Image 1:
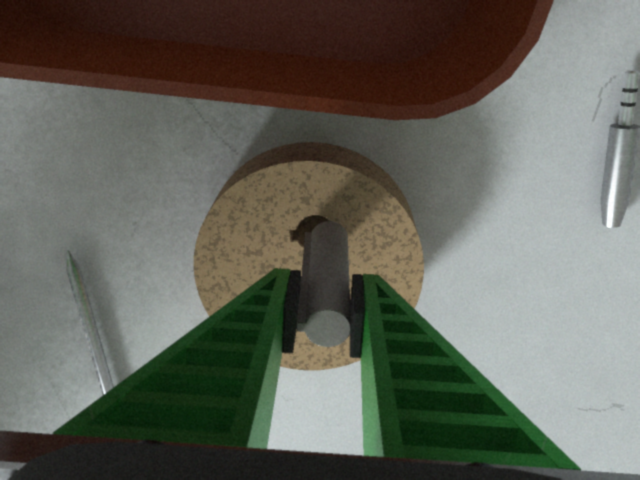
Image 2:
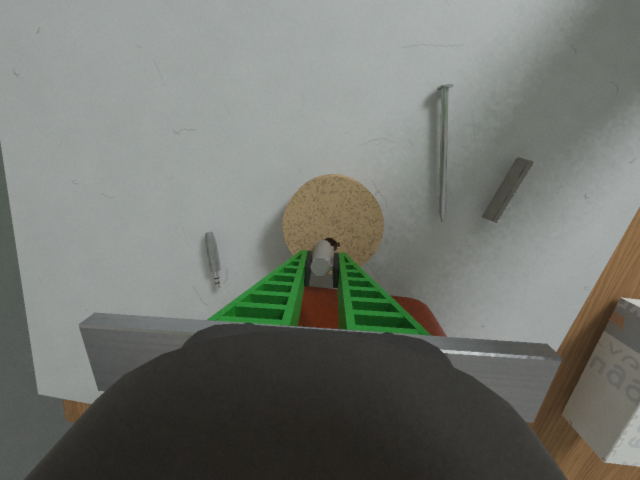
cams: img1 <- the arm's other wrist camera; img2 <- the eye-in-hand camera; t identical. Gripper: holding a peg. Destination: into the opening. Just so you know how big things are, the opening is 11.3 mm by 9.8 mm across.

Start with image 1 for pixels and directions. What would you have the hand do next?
Tilt the peg's tail end 6° closer to the camera, pivoting on its leading end. Twist it 9° counterclockwise, as seen from its tail end. Move the peg 3.6 mm left. Then guide it straight in.
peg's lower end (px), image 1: [329, 237]
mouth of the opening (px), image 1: [315, 233]
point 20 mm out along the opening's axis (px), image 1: [312, 266]
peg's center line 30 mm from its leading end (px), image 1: [328, 304]
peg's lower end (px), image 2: [323, 247]
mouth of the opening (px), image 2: [329, 245]
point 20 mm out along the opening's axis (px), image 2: [328, 257]
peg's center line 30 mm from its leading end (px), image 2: [321, 261]
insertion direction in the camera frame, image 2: [0.04, -0.30, 0.95]
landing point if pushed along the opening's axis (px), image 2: [323, 245]
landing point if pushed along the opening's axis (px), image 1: [329, 233]
